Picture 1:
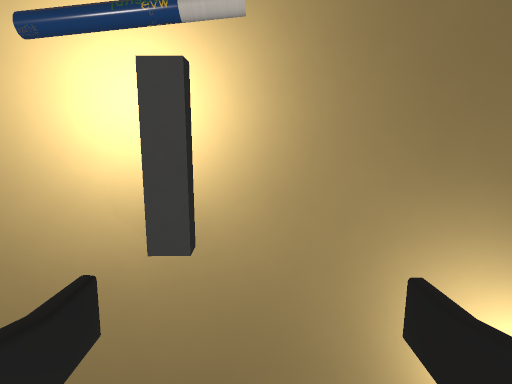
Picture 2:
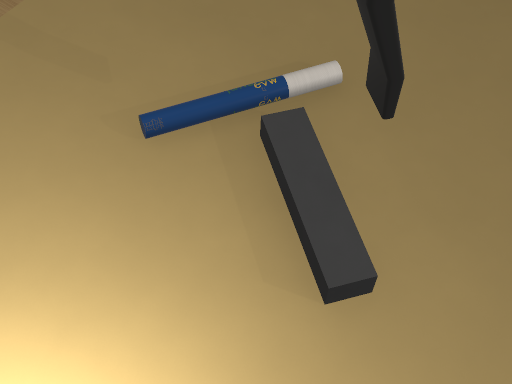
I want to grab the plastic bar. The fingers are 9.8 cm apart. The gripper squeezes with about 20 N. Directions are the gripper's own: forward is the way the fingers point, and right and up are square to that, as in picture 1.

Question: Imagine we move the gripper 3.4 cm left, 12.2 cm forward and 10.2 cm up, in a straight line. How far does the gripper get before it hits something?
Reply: All the way
